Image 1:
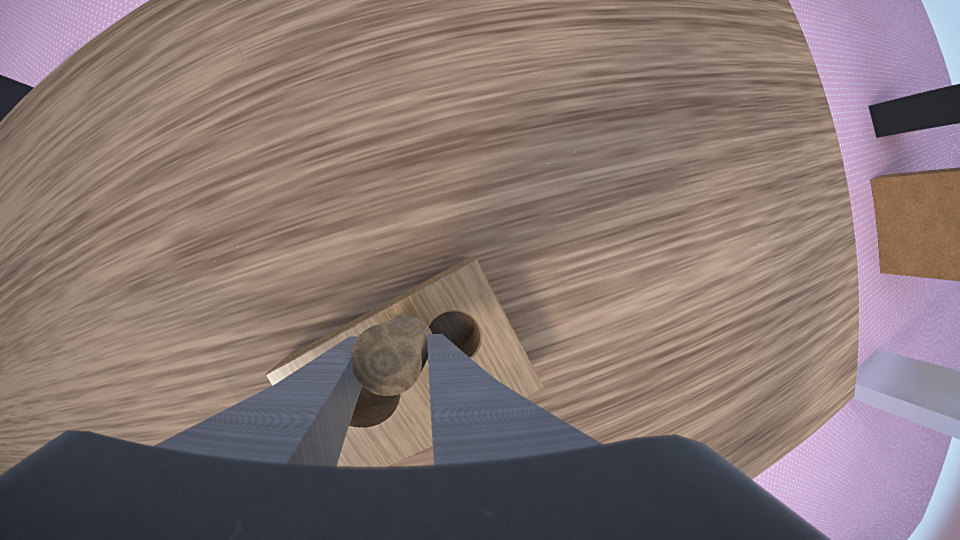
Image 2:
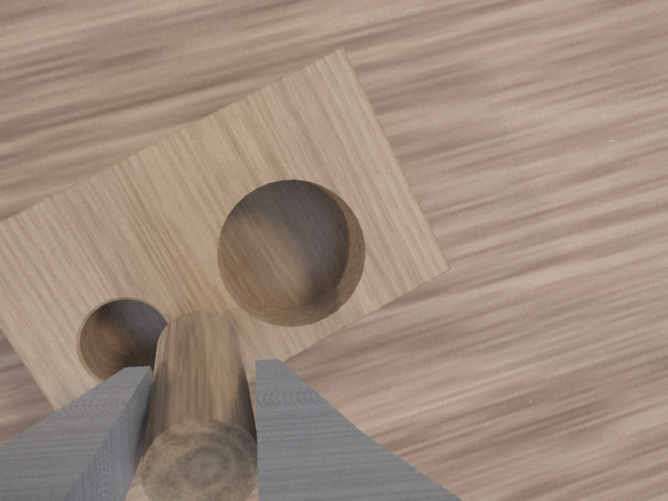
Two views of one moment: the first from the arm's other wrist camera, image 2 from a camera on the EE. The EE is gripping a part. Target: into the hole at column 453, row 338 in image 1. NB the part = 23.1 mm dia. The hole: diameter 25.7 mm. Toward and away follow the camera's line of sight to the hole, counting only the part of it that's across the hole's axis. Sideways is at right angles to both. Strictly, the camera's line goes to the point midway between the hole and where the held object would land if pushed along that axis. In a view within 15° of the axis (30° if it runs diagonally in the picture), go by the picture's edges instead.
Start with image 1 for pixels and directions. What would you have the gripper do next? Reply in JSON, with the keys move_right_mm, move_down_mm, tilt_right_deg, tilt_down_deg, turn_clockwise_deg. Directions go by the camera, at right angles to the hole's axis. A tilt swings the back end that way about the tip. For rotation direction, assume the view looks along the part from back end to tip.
{"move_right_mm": 21.0, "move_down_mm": 0.4, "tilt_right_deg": 4, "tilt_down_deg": 8, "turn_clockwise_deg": 0}
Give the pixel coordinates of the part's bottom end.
[408, 341]
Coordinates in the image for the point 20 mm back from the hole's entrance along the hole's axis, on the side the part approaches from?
[456, 349]
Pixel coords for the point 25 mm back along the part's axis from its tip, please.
[400, 348]
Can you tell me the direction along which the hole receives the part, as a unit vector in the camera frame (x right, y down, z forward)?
[-0.12, -0.06, 0.99]
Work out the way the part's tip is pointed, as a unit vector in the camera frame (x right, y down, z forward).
[-0.04, 0.08, 1.00]
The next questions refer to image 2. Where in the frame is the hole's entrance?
[126, 343]
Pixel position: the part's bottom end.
[199, 349]
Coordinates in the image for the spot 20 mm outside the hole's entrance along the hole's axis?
[111, 365]
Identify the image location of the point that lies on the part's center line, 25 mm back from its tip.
[200, 392]
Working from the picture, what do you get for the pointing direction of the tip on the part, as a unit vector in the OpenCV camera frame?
[-0.22, -0.27, 0.94]
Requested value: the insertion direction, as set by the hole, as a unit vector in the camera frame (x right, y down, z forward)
[-0.15, -0.13, 0.98]
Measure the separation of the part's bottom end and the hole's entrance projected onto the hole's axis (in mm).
7 mm
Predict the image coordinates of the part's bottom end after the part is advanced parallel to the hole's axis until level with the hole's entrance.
[200, 342]
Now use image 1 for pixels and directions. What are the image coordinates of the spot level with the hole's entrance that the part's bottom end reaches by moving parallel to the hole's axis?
[409, 337]
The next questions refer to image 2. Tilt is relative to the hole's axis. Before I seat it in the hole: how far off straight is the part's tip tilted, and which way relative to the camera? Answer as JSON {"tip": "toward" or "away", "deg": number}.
{"tip": "toward", "deg": 6}
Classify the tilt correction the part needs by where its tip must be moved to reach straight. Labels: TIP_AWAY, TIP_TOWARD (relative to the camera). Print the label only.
TIP_AWAY
